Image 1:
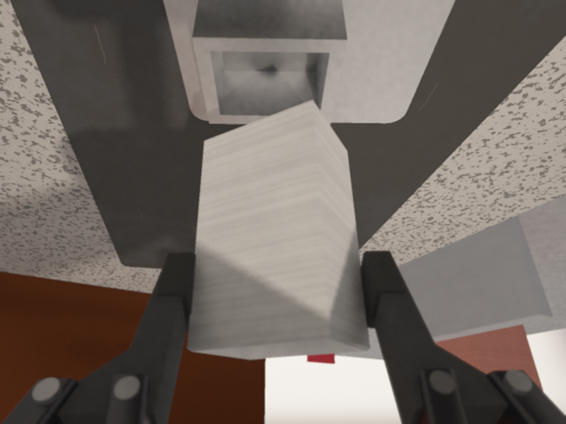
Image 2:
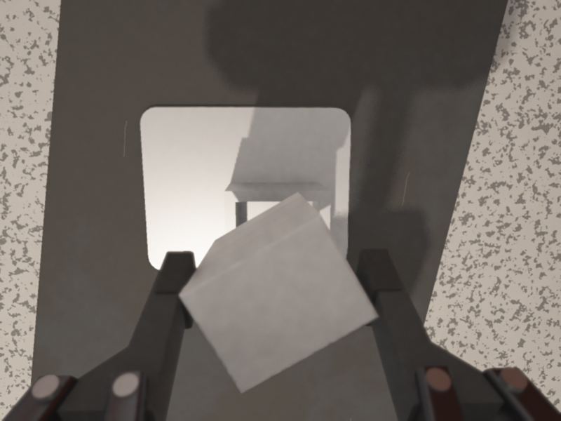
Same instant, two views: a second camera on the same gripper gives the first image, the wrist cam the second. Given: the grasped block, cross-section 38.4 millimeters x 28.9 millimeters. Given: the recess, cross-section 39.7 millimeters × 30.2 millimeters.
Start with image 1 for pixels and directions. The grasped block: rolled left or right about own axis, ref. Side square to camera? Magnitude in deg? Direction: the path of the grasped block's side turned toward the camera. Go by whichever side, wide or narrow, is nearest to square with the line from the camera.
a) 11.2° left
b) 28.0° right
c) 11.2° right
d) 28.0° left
d

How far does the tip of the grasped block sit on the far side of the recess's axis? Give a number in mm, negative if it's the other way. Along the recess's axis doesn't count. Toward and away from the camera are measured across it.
+0.8

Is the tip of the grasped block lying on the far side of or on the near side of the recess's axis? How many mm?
Far side, 0.8 mm

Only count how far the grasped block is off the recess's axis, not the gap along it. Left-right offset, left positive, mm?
-2.8 mm

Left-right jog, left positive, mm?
2.8 mm

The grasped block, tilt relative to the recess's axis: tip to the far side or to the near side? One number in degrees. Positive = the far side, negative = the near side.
-2.8

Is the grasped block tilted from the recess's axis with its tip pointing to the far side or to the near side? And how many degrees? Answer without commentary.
Near side, 2.8°

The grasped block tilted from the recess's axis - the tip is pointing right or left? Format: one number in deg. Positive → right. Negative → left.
-0.9

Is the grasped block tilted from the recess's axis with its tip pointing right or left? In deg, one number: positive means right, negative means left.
-0.9

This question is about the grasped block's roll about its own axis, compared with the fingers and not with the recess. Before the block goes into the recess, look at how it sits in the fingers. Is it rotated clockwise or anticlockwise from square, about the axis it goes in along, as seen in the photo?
It's rotated anticlockwise from square.

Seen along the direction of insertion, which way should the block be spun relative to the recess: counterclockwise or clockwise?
It should be spun clockwise.

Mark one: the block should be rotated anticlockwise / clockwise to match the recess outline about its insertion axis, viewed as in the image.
clockwise
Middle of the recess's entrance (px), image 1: (270,86)
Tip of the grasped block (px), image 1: (277,144)
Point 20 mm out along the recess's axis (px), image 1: (269,129)
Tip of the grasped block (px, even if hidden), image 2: (274,246)
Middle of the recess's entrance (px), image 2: (277,233)
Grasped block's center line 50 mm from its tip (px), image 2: (277,286)
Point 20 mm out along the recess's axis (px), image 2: (280,244)
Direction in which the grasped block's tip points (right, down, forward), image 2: [-0.03, -0.12, 0.99]
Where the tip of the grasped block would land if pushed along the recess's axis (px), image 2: (271,231)
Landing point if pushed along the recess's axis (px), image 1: (277,88)
